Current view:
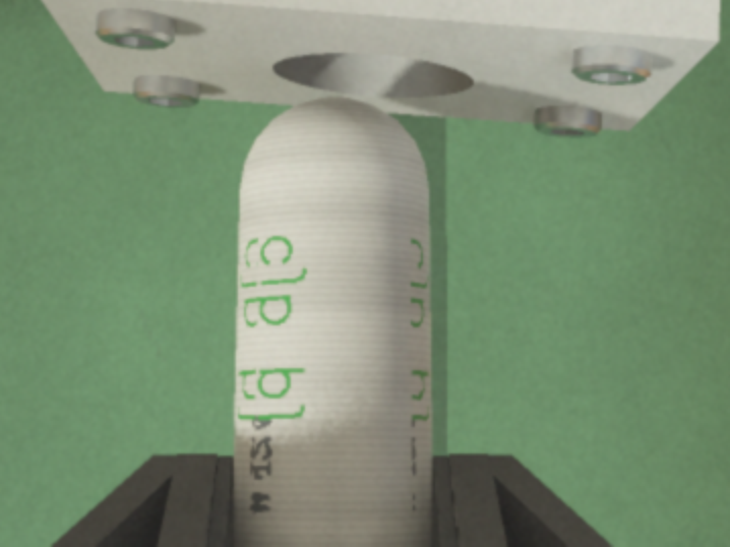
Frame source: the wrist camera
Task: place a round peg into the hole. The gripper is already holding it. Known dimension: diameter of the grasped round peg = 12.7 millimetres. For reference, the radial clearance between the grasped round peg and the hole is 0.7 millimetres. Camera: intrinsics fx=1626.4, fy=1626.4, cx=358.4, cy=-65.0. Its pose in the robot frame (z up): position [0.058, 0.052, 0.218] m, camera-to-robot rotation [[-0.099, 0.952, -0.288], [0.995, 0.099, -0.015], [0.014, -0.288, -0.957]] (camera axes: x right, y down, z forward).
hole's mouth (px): (373, 76)
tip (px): (335, 100)
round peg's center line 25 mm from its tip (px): (332, 486)
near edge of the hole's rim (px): (375, 54)
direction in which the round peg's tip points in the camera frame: [0.00, -0.95, 0.30]
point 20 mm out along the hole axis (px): (351, 371)
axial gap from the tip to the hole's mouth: 2.3 mm
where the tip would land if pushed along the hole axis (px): (337, 67)
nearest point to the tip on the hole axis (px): (370, 109)
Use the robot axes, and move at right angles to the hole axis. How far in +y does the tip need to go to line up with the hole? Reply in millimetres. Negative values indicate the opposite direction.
2.5
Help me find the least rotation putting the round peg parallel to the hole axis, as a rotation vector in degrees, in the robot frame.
[0, 1, -4]
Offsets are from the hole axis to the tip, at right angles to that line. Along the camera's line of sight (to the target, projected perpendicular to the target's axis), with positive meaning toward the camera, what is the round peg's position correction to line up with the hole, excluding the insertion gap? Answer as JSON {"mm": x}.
{"mm": -2.1}
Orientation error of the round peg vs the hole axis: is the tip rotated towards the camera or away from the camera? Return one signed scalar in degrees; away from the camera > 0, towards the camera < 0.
1
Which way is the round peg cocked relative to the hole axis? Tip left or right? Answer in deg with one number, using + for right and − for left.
-4
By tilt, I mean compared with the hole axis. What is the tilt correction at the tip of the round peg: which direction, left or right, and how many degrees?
Right, 4°
